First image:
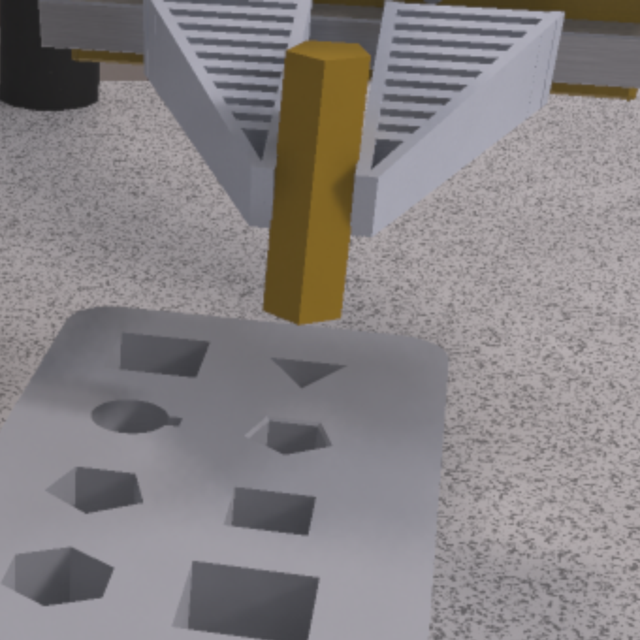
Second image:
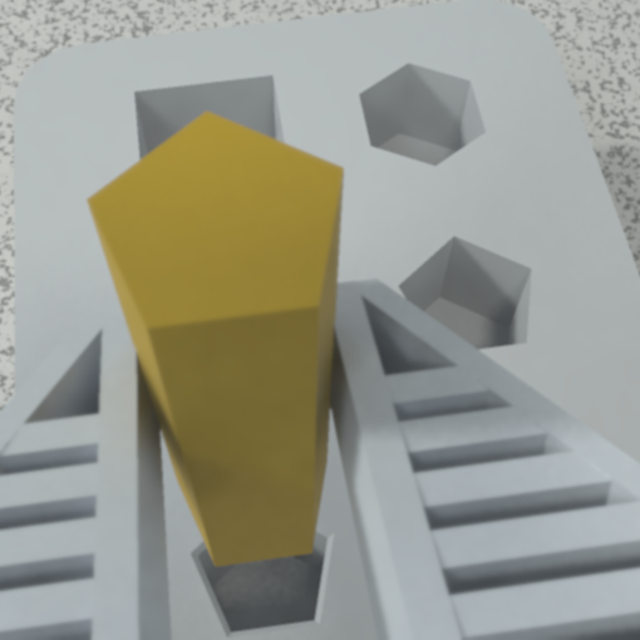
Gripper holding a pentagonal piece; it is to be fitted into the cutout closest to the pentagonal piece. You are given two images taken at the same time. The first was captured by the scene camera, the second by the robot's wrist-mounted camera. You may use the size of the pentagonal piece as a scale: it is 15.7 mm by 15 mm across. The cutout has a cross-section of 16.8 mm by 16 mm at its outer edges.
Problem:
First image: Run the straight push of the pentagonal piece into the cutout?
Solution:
Yes. It's lined up and straight, so guide it straight in.
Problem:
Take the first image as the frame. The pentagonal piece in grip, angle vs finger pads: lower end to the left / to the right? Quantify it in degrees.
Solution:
0°
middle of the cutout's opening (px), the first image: [289, 434]
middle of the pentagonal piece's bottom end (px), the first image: [302, 310]
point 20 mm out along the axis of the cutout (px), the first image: [298, 347]
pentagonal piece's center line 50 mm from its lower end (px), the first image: [328, 59]
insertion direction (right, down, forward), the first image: [-0.01, 0.86, 0.51]
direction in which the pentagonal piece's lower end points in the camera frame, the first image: [-0.01, 0.86, 0.51]
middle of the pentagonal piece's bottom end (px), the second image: [255, 495]
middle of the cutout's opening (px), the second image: [265, 566]
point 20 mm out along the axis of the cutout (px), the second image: [259, 519]
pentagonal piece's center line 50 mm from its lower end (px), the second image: [222, 233]
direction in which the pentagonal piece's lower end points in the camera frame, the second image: [0.02, 0.51, 0.86]
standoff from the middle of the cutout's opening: 28 mm
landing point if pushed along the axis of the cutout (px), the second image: [264, 565]
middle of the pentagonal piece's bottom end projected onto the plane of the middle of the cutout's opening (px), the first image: [290, 435]
